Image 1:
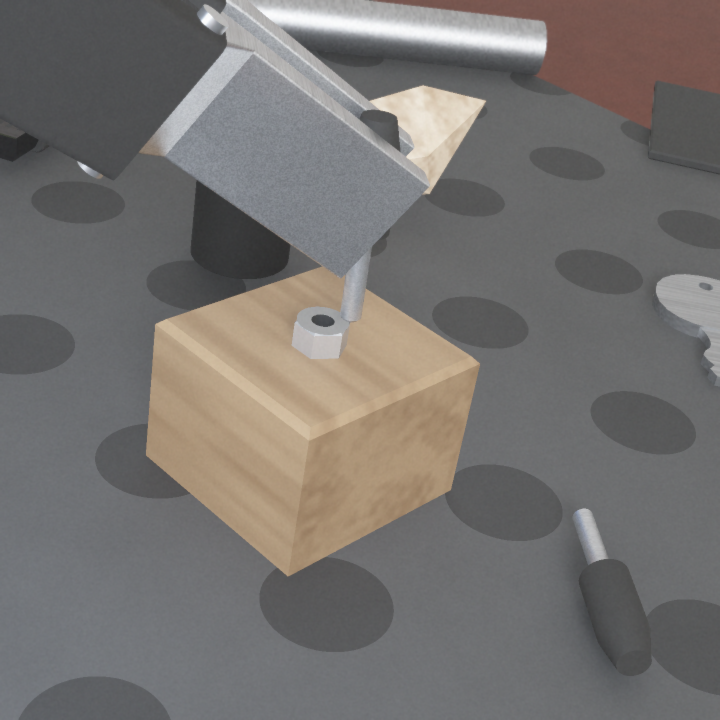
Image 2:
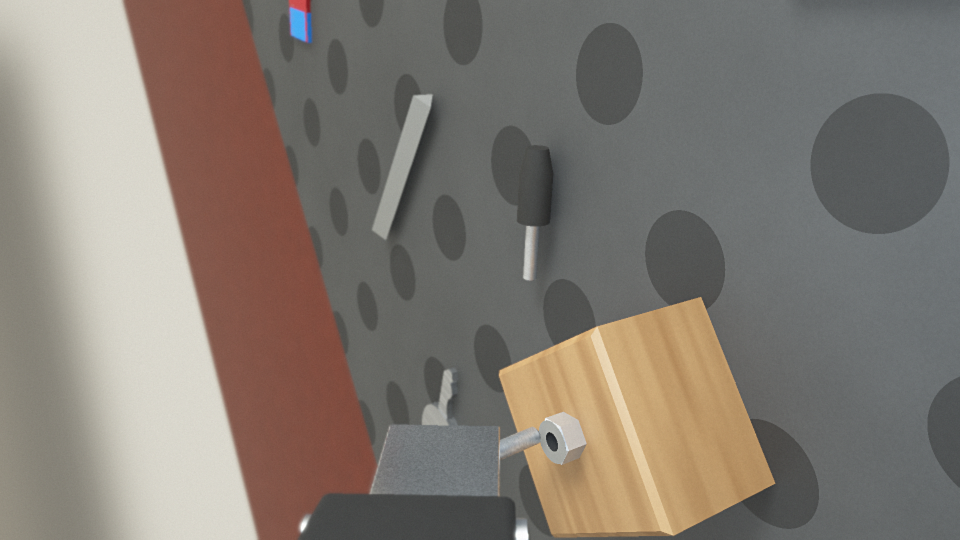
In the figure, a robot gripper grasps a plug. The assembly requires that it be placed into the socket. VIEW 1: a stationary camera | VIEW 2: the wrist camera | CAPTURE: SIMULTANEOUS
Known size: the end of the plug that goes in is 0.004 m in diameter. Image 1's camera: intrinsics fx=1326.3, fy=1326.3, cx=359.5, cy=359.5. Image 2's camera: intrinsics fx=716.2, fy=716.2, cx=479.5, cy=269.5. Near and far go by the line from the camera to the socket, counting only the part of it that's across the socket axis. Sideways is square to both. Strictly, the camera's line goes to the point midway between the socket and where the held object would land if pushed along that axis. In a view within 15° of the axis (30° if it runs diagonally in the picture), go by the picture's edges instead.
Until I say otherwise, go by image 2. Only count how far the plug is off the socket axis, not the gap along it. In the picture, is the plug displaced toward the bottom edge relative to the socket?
No

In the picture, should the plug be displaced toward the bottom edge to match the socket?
Yes

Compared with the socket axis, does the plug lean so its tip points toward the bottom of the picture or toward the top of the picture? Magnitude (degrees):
2.7° up

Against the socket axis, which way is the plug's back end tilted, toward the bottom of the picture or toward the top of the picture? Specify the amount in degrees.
2.7° down

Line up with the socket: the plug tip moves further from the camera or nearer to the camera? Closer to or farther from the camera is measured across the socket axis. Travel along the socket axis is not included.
Nearer

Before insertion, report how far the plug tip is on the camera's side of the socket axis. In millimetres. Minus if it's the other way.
-4.5

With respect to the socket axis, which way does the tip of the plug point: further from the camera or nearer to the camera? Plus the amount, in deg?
1.8° nearer
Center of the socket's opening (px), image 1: [322, 320]
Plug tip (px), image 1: [350, 318]
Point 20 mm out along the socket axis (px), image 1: [337, 223]
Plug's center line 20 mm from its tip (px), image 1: [364, 219]
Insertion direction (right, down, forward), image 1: [-0.14, 0.83, 0.54]
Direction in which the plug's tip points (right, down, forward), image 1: [-0.13, 0.86, 0.49]
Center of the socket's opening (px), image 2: [552, 441]
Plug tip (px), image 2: [537, 434]
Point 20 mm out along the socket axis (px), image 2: [473, 471]
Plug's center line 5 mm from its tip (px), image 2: [518, 442]
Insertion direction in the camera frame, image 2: [0.85, -0.18, 0.50]
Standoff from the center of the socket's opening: 0.2 mm
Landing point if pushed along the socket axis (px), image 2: [537, 434]
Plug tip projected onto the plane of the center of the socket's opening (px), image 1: [350, 319]

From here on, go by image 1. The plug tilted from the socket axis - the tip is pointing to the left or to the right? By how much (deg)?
1.0° right
